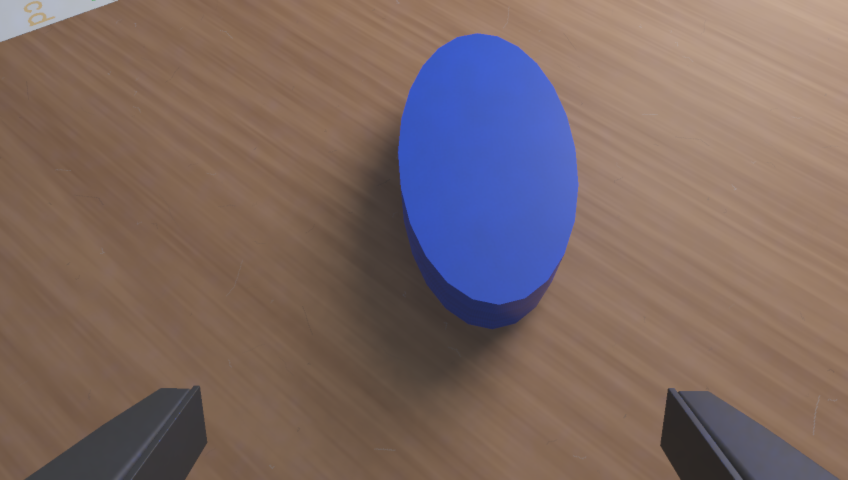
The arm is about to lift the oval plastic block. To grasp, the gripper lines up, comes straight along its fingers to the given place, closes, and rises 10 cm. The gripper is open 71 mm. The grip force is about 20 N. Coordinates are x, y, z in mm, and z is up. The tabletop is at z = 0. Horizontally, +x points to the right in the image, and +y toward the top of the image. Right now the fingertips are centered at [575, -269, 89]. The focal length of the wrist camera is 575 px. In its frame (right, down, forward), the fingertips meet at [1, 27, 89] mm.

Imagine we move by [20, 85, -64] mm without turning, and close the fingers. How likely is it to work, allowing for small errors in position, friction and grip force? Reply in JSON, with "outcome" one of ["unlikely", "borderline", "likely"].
{"outcome": "borderline"}

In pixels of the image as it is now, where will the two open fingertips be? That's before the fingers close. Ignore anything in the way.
[381, 185] and [602, 185]

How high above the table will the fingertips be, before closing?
24 mm

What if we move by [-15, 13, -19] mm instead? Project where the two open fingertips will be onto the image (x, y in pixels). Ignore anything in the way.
[174, 364] and [539, 365]
